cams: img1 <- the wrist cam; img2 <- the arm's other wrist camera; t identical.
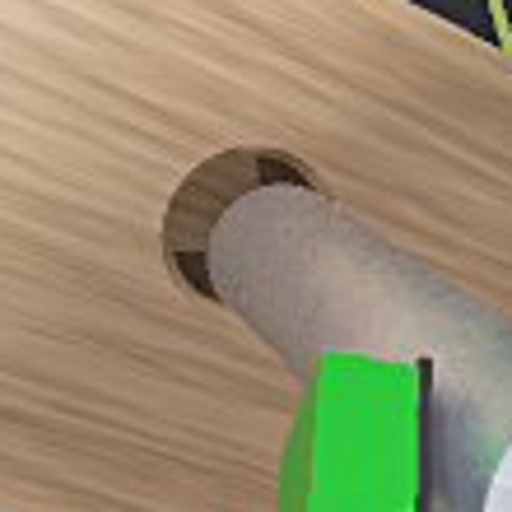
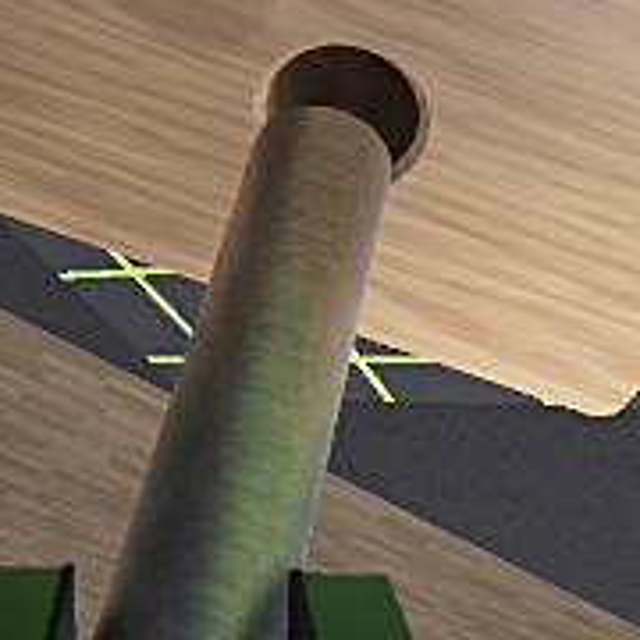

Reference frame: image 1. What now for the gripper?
It's lined up and straight, so slide it straight in.
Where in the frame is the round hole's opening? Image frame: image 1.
(253, 234)
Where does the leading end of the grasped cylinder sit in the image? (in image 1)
(279, 255)
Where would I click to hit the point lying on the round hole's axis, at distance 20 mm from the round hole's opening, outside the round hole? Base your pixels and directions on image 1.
(298, 271)
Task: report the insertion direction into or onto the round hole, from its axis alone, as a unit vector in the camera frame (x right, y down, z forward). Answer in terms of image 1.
[-0.47, -0.26, 0.85]
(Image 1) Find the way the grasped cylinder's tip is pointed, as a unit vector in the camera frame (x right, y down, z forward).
[-0.46, -0.26, 0.85]
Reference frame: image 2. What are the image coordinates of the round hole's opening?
(339, 122)
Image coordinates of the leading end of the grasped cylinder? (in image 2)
(320, 167)
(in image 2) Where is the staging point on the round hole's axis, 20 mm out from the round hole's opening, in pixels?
(311, 221)
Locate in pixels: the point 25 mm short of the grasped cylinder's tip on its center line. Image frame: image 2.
(283, 303)
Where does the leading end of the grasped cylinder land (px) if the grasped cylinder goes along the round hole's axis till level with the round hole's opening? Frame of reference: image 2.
(334, 119)
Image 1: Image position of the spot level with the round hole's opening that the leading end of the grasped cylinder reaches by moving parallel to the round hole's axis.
(258, 237)
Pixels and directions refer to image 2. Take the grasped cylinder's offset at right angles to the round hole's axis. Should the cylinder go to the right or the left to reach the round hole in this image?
The right
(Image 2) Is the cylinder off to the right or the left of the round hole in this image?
The left
